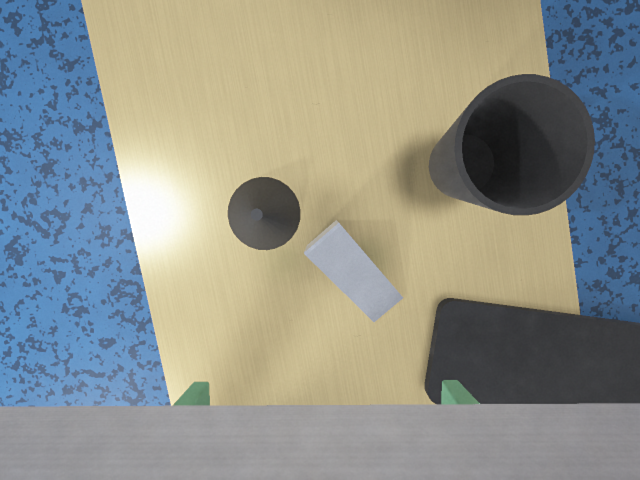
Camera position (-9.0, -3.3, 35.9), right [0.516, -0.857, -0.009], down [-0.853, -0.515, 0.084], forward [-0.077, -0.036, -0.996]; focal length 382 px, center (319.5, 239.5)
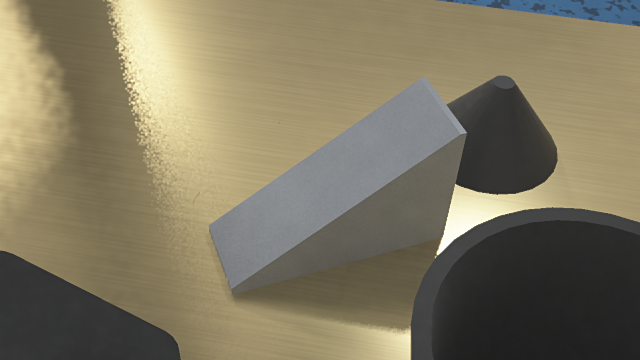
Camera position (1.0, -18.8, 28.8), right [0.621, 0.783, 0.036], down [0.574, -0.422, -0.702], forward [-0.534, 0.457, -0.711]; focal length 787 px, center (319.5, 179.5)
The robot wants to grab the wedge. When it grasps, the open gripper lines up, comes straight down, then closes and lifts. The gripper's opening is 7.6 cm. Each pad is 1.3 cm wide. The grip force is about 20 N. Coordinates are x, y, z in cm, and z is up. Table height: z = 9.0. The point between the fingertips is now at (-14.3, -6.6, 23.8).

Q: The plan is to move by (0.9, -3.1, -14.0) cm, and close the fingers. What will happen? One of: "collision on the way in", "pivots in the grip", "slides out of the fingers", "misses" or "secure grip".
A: slides out of the fingers
